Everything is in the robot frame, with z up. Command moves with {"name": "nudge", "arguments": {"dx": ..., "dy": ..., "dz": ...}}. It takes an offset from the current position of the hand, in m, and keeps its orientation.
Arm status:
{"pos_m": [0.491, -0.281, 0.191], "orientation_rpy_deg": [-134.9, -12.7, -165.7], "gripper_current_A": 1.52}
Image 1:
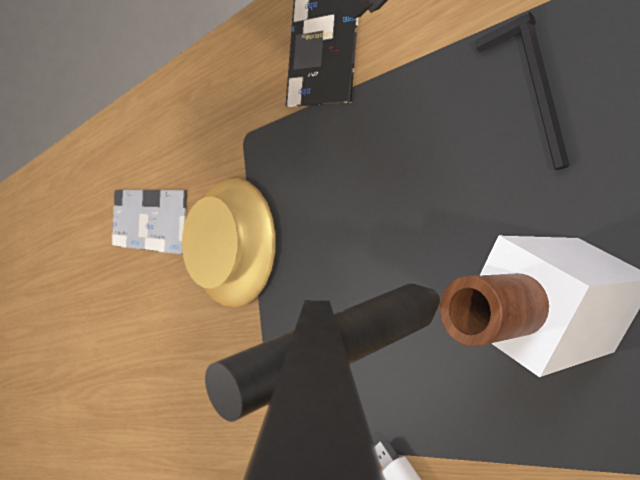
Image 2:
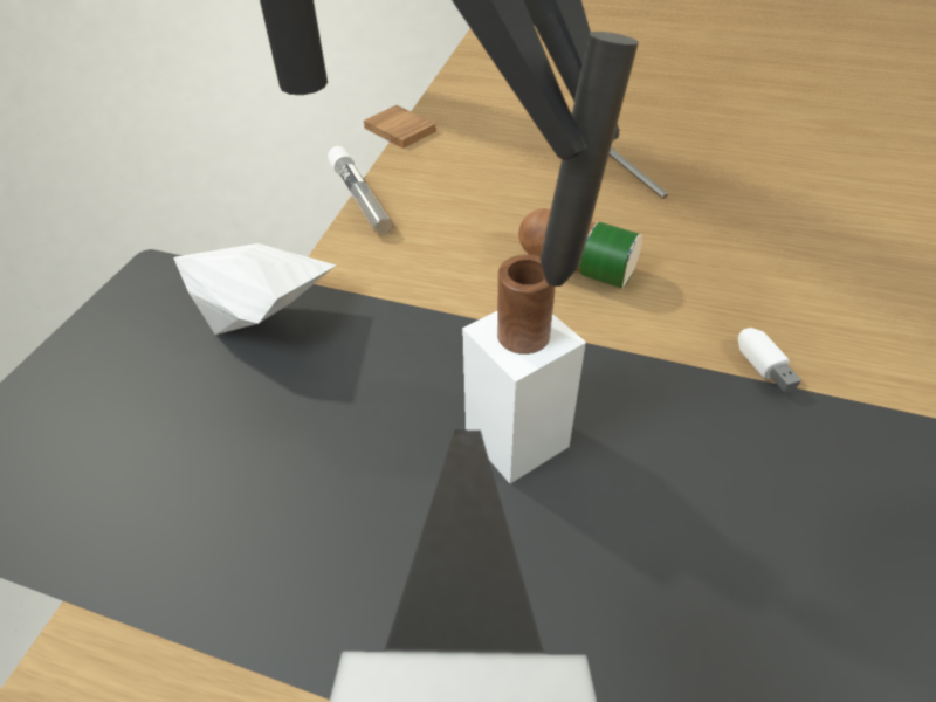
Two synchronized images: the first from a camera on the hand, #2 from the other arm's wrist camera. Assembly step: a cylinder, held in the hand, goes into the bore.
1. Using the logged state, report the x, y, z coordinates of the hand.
[0.491, -0.281, 0.191]

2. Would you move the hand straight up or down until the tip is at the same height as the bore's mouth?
{"name": "nudge", "arguments": {"dx": 0.000, "dy": 0.000, "dz": -0.002}}
